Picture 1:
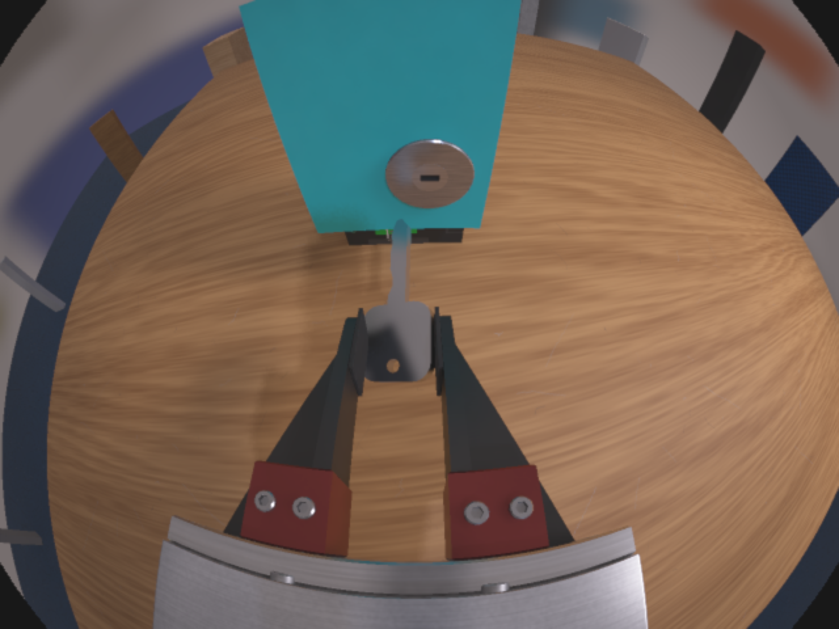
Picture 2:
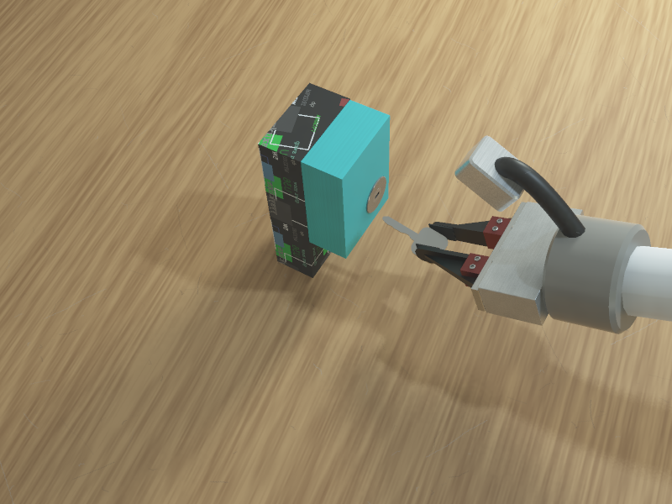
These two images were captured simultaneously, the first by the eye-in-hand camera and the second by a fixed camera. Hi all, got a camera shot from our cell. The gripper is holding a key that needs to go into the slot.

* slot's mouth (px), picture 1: [430, 177]
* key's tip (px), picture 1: [401, 221]
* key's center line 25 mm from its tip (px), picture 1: [398, 289]
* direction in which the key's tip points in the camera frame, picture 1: [0.01, -0.96, 0.27]
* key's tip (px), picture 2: [382, 217]
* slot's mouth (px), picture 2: [377, 195]
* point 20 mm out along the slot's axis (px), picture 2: [400, 204]
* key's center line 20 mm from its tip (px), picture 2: [404, 231]
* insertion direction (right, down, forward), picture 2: [-0.86, -0.39, 0.32]
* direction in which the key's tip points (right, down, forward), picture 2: [-0.84, -0.51, 0.18]
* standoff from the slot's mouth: 10.6 mm
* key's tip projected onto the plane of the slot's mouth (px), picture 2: [370, 212]
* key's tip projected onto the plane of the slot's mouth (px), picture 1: [402, 200]

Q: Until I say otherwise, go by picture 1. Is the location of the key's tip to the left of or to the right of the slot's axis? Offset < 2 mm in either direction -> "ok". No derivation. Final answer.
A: left

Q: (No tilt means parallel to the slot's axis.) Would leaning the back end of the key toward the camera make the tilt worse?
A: No

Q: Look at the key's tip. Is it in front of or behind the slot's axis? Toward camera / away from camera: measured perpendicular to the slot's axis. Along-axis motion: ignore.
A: behind

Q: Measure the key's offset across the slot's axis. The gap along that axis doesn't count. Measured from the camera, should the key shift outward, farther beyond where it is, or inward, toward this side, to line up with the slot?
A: Inward

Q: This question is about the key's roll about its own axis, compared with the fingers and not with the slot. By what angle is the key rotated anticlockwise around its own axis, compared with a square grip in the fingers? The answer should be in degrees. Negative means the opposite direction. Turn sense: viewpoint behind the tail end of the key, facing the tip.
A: 24

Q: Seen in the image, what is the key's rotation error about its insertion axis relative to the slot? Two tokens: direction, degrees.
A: anticlockwise 24

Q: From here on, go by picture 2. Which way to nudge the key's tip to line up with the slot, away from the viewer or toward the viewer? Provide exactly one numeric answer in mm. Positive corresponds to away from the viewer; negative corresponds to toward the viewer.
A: -3.0
